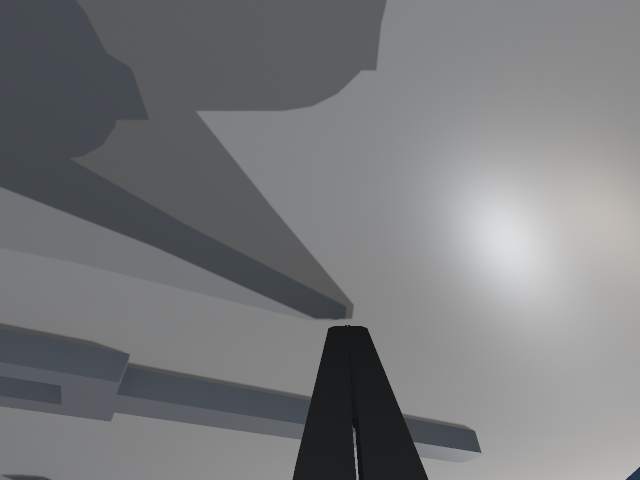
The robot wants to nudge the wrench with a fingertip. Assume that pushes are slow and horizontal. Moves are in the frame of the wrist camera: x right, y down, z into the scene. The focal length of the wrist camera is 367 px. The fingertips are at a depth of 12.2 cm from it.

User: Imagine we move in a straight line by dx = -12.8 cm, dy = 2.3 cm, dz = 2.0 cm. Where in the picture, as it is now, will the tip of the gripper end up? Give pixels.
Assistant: [12, 376]

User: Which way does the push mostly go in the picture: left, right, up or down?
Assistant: left

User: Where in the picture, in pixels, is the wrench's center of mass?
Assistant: [258, 412]

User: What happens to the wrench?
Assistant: It slides, and turns counterclockwise by about 15° (seen from above).
